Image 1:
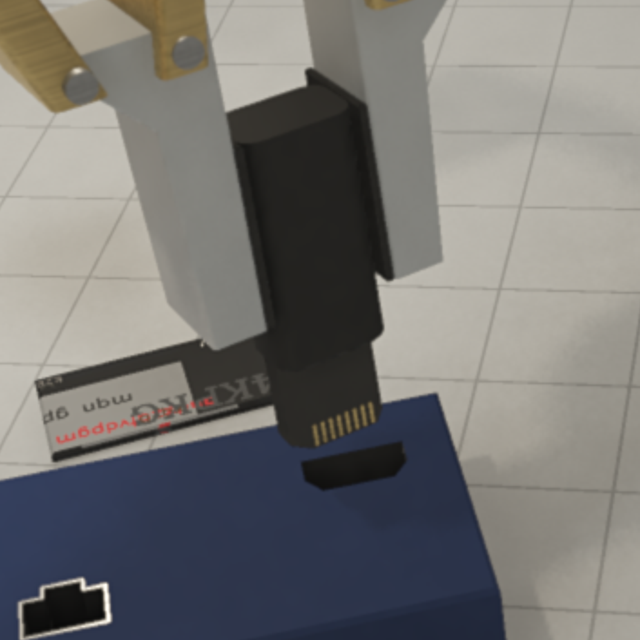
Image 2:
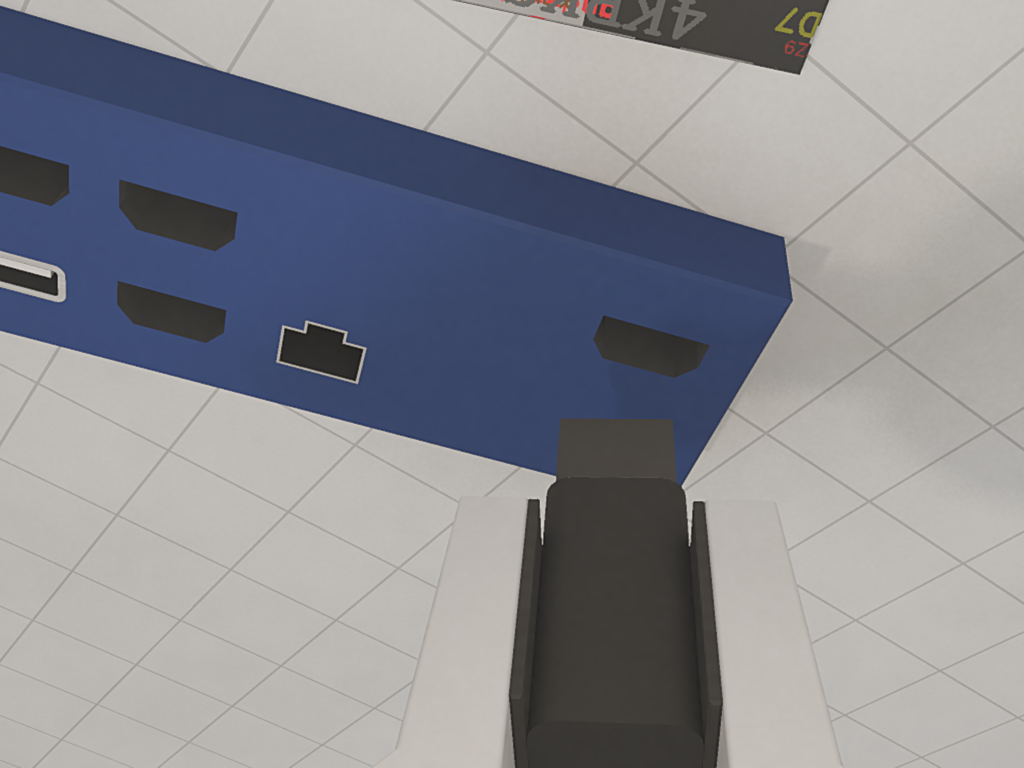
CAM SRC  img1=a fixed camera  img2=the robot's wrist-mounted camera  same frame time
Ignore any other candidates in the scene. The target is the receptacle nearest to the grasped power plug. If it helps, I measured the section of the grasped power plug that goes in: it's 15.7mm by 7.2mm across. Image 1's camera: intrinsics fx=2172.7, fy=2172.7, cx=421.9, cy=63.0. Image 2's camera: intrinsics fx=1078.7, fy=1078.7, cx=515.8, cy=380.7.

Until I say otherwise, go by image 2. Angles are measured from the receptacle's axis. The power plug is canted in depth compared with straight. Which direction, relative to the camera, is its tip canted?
Away from the camera
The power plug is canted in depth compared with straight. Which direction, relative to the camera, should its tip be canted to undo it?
Toward the camera
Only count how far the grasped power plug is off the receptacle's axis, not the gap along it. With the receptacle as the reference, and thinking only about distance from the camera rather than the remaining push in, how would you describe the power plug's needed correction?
Closer to the camera
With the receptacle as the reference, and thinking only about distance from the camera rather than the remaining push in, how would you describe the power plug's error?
Further from the camera than the target
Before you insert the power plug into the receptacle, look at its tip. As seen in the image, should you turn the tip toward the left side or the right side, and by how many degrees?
The right side, 2 degrees
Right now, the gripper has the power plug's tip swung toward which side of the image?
Left
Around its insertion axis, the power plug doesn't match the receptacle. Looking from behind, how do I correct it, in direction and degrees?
Clockwise by 19°
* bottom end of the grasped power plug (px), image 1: [335, 426]
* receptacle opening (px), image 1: [355, 467]
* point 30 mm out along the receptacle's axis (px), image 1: [332, 313]
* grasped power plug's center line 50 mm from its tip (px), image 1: [283, 128]
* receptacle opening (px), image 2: [647, 349]
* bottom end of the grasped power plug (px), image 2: [616, 437]
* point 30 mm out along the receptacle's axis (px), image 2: [645, 505]
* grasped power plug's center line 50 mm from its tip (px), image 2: [614, 740]
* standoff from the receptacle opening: 1.4 cm
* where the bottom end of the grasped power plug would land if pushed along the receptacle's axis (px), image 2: [618, 372]
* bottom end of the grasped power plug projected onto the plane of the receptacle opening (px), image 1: [346, 494]
